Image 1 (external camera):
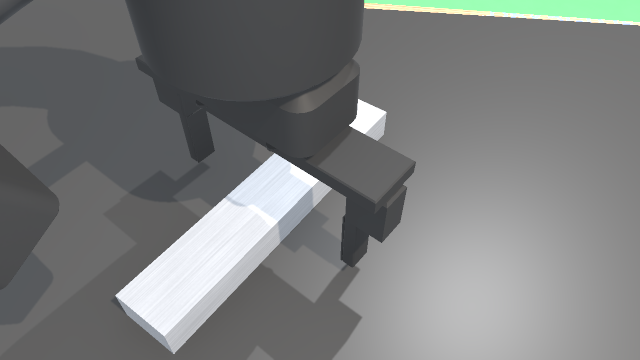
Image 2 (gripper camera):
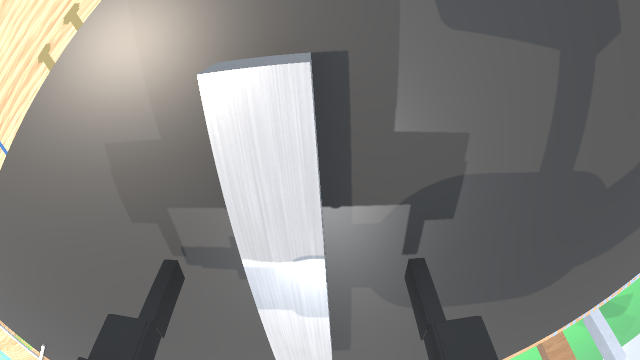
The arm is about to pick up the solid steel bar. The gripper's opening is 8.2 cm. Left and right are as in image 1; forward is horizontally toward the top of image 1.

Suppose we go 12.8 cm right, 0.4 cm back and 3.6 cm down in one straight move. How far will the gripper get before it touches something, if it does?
About 2.8 cm
